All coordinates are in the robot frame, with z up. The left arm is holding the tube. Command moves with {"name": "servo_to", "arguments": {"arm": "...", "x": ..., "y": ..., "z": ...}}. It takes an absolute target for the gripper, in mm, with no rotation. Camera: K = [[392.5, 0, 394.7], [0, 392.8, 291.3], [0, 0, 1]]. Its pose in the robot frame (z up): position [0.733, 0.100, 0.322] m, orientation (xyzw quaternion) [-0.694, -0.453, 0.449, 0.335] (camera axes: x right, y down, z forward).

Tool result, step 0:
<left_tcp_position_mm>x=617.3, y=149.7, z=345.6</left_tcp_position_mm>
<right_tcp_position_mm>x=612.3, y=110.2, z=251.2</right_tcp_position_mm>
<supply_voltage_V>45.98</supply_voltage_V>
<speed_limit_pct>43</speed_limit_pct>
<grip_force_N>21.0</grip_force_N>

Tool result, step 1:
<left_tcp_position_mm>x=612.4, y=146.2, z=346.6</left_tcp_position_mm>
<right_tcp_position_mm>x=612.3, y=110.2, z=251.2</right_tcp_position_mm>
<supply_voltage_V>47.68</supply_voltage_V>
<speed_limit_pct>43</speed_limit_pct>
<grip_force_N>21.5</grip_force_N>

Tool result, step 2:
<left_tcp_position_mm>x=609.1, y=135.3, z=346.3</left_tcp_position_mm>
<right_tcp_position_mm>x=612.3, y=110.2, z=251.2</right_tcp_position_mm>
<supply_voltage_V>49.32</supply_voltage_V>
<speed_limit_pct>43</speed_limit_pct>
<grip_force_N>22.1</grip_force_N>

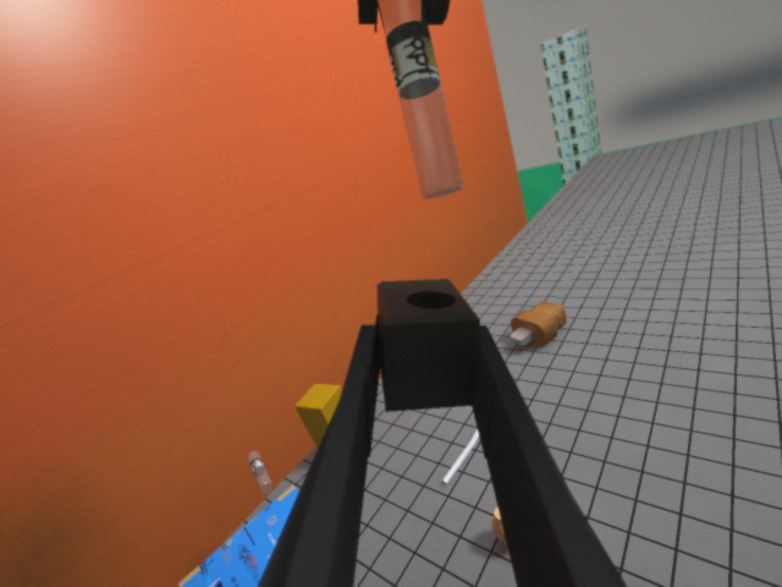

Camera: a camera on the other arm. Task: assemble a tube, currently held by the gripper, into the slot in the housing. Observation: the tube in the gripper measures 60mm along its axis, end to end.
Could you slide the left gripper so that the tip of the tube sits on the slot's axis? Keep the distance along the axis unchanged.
{"name": "servo_to", "arguments": {"arm": "left", "x": 611.8, "y": 131.8, "z": 347.5}}

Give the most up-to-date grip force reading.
22.1 N
